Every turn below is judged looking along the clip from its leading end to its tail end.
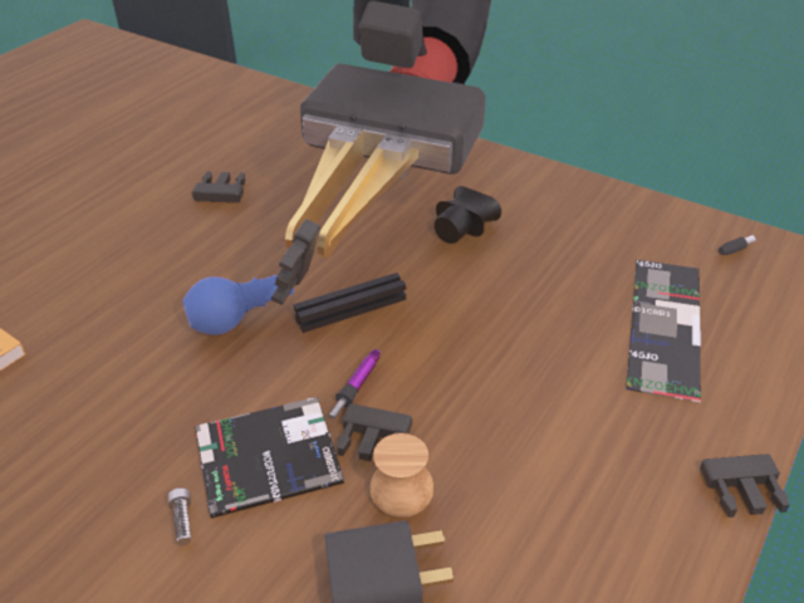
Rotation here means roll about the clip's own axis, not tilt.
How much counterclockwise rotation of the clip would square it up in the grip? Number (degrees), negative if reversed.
+16.9
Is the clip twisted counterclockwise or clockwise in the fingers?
Clockwise
